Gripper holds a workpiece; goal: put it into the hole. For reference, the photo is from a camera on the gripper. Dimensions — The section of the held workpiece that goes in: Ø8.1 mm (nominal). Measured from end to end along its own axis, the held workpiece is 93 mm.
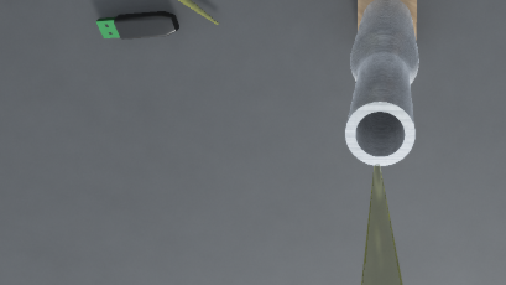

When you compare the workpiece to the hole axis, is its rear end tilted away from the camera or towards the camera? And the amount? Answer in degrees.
0 degrees

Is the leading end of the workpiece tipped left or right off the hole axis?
left

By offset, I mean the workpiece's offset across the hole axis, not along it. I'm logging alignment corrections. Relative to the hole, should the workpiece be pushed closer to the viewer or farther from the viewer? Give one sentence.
It should be pushed closer to the viewer.

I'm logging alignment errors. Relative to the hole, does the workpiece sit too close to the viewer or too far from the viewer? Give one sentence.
It sits too far from the viewer.
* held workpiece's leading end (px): (377, 166)
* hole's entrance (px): (380, 134)
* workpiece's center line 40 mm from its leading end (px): (381, 275)
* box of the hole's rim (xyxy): [355, 111, 404, 156]
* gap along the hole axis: 8.9 mm
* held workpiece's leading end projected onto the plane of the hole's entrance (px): (378, 150)
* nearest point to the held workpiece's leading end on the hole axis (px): (379, 149)
